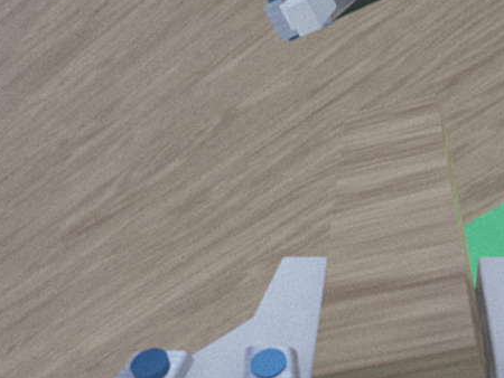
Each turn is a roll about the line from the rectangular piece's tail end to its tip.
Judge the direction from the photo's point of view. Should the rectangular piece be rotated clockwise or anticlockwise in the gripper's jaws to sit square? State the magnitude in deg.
15.5 deg clockwise
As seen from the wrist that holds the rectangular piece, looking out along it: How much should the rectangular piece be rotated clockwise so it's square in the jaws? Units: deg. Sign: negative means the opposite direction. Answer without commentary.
+15.5
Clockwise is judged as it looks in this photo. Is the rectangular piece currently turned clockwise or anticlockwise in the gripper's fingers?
anticlockwise
